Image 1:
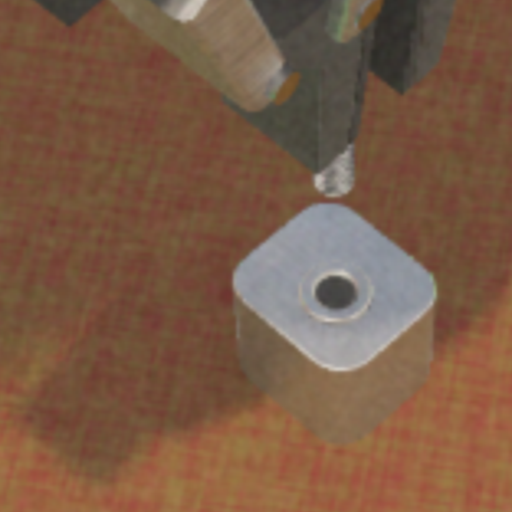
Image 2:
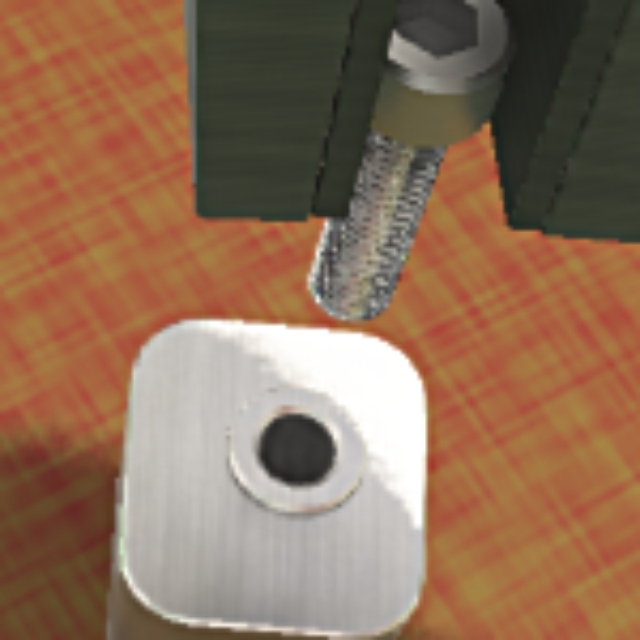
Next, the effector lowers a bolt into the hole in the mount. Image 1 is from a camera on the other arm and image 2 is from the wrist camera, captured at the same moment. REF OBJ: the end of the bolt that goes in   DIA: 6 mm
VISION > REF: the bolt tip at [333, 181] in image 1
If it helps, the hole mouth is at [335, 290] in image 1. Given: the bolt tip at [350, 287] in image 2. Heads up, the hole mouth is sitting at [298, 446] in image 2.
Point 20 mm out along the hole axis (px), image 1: [336, 213]
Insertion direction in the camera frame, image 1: [0.01, 0.45, 0.89]
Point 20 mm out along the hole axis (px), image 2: [336, 329]
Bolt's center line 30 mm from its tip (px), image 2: [436, 21]
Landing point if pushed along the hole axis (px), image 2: [296, 452]
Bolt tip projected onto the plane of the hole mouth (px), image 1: [333, 287]
